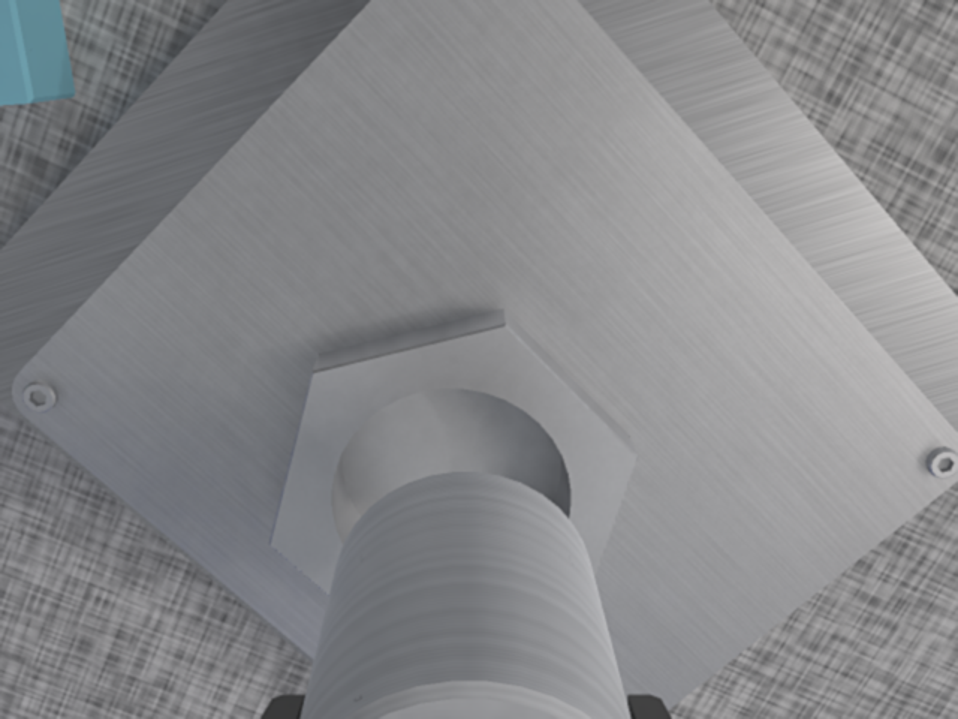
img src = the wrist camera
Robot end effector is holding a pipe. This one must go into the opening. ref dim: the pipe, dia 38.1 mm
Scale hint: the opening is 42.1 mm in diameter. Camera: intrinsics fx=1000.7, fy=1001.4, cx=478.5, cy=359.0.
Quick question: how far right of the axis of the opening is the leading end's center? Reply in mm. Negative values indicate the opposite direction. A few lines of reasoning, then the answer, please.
Leading end at (463, 591), opening at (451, 501)
Gap along the axis ≈ 30.3 mm
Pushed straight in, it lands at (462, 501)
Its miss has a component of 11.3 px right
Scale that way ≈ 5.69 px/mm
Offset = 11.3 / 5.69 = 2.0 mm
So: +2.0
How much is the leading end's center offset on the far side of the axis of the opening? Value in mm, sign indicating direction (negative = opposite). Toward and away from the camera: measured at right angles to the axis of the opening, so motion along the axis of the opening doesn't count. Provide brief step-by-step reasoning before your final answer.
Leading end at (463, 591), opening at (451, 501)
Gap along the axis ≈ 30.3 mm
Pushed straight in, it lands at (462, 501)
Its miss has a component of 0.6 px towards the camera
Scale that way ≈ 5.2 px/mm
Offset = 0.6 / 5.2 = 0.1 mm
So: -0.1
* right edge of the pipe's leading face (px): (592, 590)
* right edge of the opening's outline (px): (571, 502)
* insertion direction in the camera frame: [-0.02, -0.30, 0.95]
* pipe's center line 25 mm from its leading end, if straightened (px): (464, 696)
